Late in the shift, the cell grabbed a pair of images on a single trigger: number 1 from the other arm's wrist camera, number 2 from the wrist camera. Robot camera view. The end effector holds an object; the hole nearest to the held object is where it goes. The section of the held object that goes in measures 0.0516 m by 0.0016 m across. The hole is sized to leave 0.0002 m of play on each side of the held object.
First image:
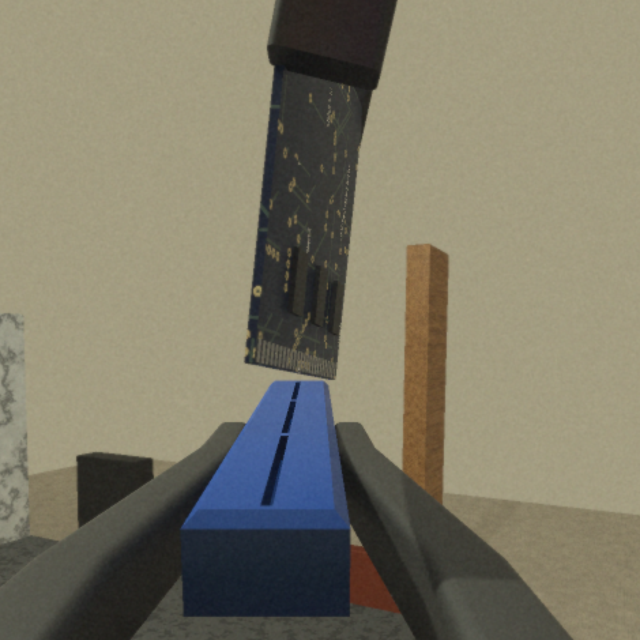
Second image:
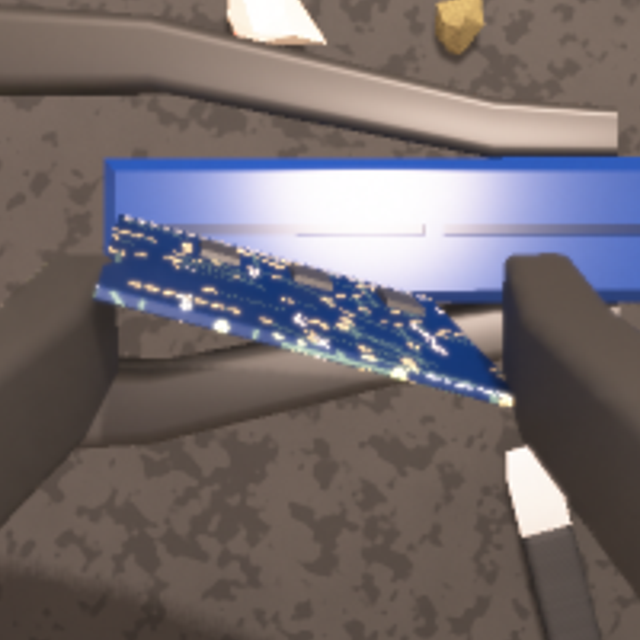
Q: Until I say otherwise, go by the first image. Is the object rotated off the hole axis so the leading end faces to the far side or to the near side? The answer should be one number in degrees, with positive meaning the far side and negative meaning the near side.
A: -8

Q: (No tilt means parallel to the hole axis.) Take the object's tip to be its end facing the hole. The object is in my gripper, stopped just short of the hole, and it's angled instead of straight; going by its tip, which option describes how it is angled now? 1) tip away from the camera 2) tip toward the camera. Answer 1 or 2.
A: 2

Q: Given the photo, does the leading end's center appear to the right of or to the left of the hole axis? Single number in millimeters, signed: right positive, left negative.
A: +4.4

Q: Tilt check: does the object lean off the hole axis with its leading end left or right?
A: left

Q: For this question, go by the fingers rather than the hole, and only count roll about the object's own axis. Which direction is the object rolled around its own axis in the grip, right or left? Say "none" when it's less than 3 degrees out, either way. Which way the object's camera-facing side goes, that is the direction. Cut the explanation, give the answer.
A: left

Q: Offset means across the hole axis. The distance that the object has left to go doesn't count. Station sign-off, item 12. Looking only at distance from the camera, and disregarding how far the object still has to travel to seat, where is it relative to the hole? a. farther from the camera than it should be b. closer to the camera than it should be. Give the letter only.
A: a

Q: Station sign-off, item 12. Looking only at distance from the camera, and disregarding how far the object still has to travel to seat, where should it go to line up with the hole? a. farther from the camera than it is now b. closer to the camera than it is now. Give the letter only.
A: b

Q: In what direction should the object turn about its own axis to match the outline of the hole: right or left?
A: right
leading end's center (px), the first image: (299, 373)
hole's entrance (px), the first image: (277, 463)
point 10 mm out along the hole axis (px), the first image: (276, 412)
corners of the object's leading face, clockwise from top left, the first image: (245, 363), (255, 364), (334, 380), (328, 379)
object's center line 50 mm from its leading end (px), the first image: (325, 114)
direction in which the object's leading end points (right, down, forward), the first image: [-0.10, 0.99, 0.01]
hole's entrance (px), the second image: (273, 230)
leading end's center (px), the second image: (275, 261)
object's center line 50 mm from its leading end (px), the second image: (304, 325)
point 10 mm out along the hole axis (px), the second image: (269, 232)
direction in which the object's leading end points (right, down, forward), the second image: [-0.11, -0.08, 0.99]
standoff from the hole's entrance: 17.4 mm
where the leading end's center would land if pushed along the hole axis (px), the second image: (282, 255)
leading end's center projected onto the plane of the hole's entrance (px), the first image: (299, 461)
